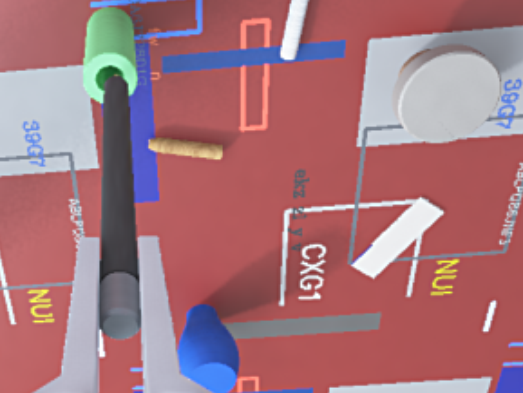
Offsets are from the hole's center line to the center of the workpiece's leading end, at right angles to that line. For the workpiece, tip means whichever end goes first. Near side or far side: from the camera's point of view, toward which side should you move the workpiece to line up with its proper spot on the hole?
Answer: Far side
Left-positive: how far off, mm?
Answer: -2 mm
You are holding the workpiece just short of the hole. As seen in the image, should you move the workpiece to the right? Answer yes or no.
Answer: No
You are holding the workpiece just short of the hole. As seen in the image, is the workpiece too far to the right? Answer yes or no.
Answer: Yes
